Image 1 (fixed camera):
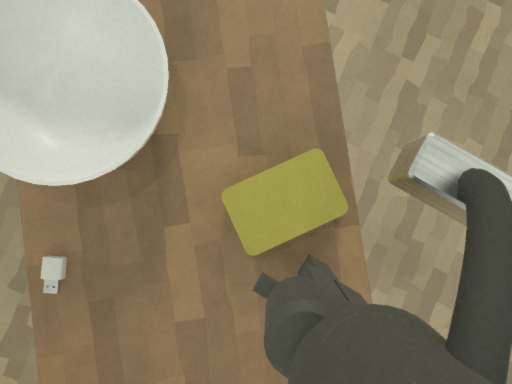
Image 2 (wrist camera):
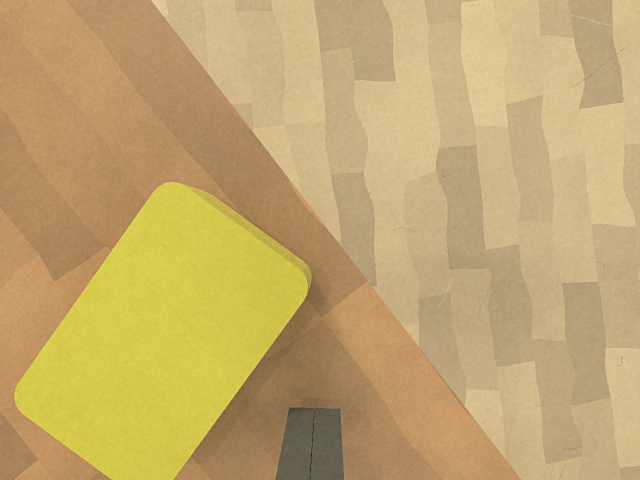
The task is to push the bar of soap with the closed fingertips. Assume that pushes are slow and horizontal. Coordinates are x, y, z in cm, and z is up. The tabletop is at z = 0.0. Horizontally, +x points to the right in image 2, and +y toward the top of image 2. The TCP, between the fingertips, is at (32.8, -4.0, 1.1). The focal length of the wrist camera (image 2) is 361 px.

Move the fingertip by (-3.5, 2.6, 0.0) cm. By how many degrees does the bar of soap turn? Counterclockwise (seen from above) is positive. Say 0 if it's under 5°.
0
